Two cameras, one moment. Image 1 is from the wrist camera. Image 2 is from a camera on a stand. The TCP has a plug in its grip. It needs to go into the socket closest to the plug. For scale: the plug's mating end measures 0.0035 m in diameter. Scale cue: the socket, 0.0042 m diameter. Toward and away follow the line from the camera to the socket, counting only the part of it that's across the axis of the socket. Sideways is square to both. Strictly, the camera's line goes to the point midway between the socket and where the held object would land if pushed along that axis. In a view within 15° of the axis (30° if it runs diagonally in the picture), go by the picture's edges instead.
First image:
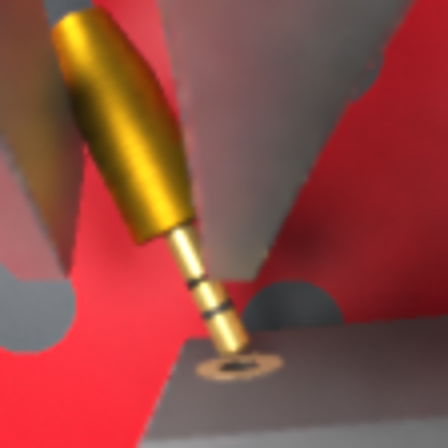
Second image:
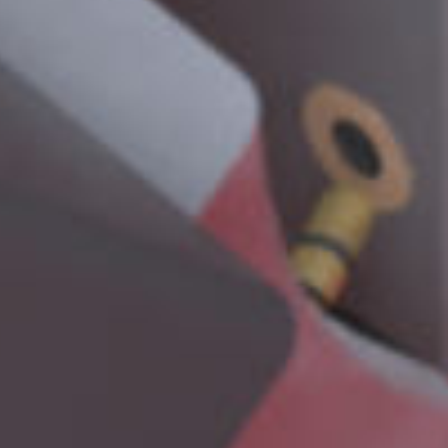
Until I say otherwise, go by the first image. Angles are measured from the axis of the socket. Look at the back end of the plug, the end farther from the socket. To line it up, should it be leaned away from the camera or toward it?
Toward it
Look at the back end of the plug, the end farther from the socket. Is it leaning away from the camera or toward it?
Away
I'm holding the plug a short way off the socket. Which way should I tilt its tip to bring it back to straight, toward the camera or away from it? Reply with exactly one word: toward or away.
away
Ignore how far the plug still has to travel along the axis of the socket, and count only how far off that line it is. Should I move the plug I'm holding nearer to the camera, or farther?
I should move it nearer.
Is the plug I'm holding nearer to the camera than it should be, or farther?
It's farther than it should be.
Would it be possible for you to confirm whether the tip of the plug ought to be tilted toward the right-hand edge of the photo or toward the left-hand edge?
It ought to be tilted toward the left-hand edge.
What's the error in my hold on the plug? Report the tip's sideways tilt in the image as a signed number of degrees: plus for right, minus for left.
20°
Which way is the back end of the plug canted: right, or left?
It's canted left.
